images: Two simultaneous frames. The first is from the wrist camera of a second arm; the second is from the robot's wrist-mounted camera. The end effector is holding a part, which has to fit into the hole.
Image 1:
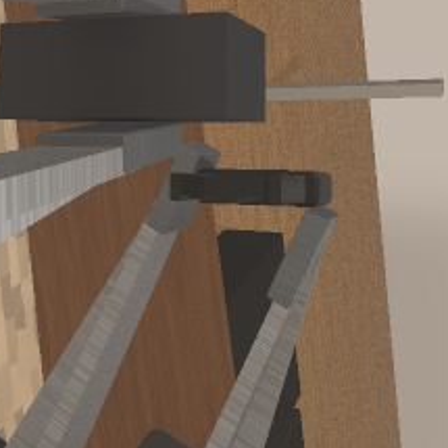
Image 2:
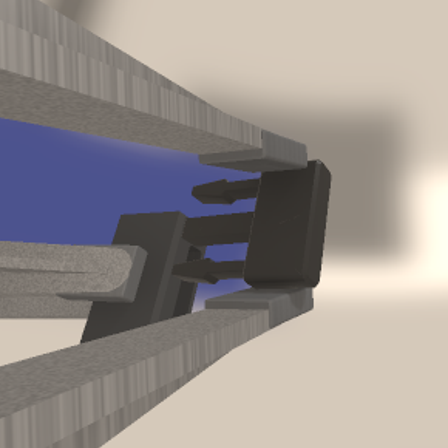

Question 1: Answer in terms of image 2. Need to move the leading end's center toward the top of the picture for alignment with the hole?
no
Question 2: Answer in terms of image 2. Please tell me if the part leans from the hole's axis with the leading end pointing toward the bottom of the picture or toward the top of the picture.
down
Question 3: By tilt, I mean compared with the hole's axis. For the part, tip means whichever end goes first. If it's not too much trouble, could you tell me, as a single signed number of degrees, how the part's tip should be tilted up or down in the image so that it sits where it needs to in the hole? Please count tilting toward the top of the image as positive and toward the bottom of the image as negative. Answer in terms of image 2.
+2°
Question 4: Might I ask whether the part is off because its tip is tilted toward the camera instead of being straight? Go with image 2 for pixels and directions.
No
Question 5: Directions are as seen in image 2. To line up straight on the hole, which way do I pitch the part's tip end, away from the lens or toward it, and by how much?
Toward the lens, 3°
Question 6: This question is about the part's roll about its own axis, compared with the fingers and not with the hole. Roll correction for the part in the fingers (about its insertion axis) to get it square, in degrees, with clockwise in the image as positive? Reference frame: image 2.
-25°
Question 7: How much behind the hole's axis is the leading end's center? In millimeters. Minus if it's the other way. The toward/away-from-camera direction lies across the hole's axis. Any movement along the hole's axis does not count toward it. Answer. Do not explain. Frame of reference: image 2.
-22.1
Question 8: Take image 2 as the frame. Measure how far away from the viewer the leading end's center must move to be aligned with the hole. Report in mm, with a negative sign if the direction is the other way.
22.1
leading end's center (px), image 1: (224,188)
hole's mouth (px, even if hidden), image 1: (158,71)
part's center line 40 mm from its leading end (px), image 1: (269,186)
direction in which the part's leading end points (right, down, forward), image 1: [-0.33, -0.18, -0.93]
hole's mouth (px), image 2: (185,291)
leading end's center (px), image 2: (189,232)
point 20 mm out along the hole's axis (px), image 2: (234,291)
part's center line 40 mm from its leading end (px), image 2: (305,222)
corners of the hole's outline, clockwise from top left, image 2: (190,244), (202,251), (180,341), (167,336)
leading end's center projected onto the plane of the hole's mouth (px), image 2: (143,234)
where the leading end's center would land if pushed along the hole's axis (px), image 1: (198,193)
